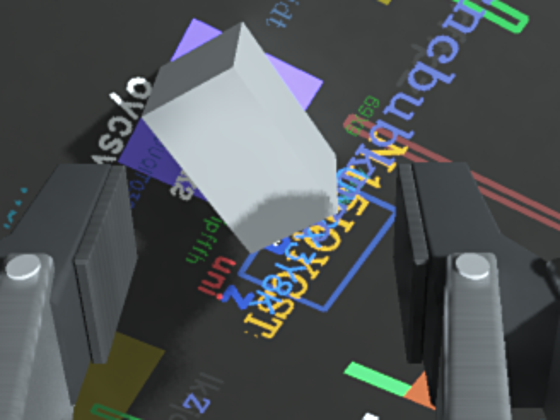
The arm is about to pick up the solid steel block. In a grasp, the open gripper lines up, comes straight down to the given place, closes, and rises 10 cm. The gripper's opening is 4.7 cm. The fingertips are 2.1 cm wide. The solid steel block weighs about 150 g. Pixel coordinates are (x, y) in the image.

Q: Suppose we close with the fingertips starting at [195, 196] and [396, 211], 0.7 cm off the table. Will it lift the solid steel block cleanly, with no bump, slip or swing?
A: No
